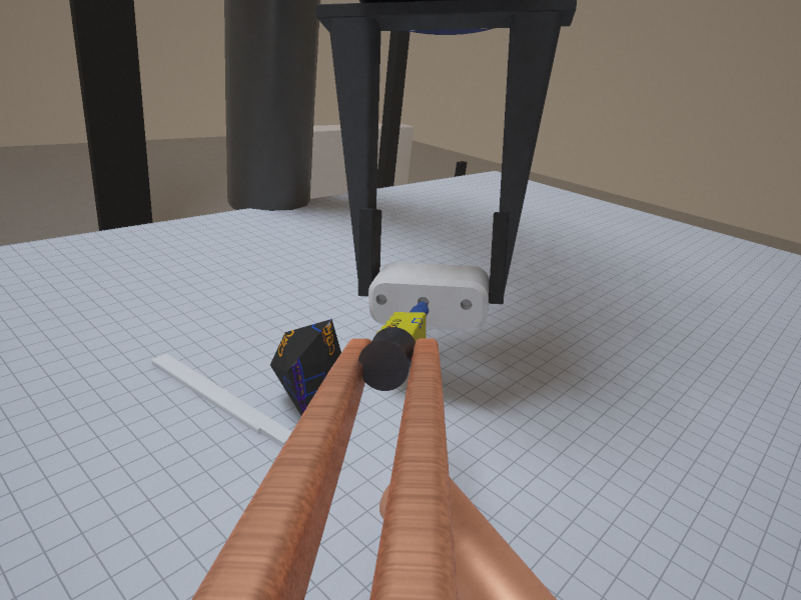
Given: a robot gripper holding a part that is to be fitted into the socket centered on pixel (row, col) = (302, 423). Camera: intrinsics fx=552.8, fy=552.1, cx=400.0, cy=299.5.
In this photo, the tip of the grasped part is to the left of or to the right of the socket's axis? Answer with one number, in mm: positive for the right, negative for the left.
0.5
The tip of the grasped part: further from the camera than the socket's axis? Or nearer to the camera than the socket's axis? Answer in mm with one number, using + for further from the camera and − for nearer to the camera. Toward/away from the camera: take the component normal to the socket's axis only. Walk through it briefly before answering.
Tip at (422, 307), socket at (423, 302)
Gap along the axis ≈ 28.0 mm
Pushed straight in, it lands at (431, 284)
Its miss has a component of 19.3 px nearer to the camera
Scale that way ≈ 2.15 px/mm
Offset = 19.3 / 2.15 = 9.0 mm
Final answer: -9.0
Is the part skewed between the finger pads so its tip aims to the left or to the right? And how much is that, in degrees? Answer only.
right, 4°
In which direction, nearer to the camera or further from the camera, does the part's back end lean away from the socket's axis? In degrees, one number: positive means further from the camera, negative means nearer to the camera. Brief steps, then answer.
If it were straight, the part would be seen about 22° from end-on
It's seen about 14° from end-on
Its back end leans 22 - 14 = 8° nearer to the camera, so its tip points further from the camera
Final answer: -8
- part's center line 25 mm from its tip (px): (412, 321)
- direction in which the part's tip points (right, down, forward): [0.17, -0.18, 0.97]
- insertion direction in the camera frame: [0.18, -0.34, 0.92]
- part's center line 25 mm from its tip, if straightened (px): (412, 332)
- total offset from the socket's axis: 9.0 mm
